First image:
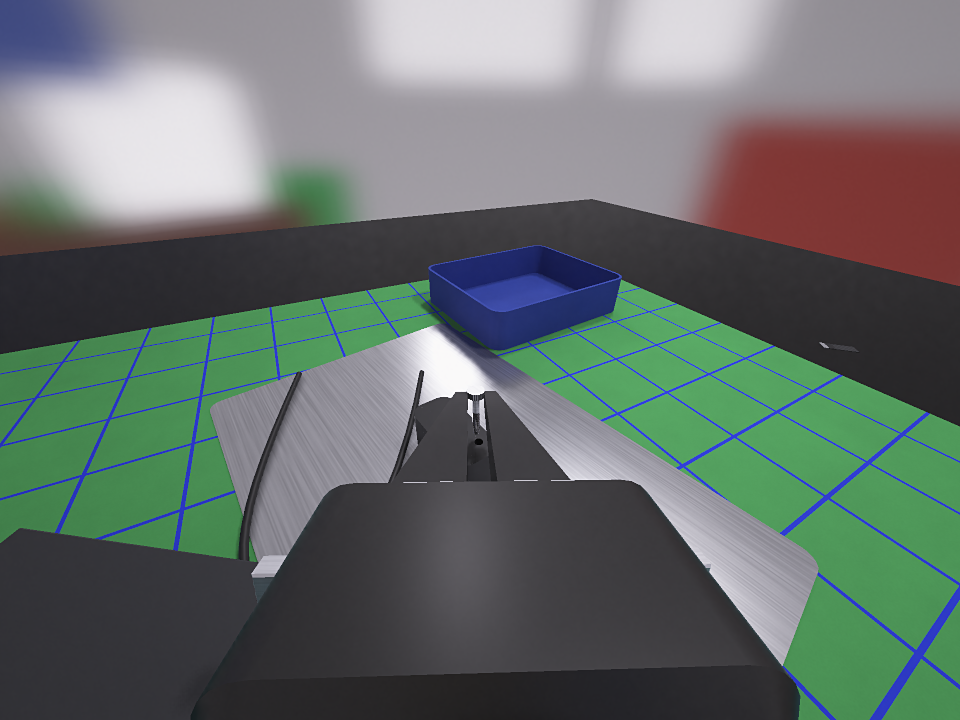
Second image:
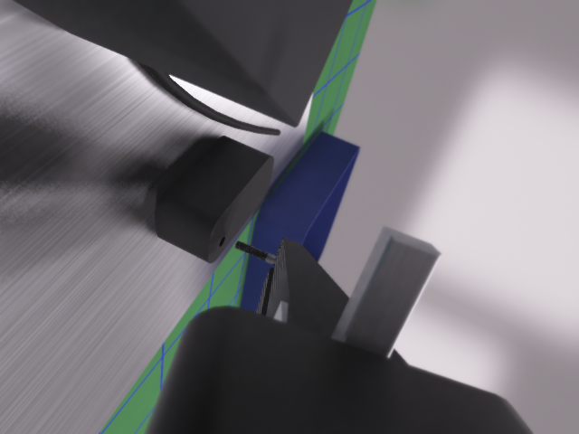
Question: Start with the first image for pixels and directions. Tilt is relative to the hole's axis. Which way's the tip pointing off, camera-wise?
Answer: Toward the camera.
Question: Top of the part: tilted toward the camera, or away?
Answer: Away
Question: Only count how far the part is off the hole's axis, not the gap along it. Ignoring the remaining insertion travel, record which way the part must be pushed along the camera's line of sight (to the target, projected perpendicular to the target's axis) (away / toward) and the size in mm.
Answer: Toward, 1 mm
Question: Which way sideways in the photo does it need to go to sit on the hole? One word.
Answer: right
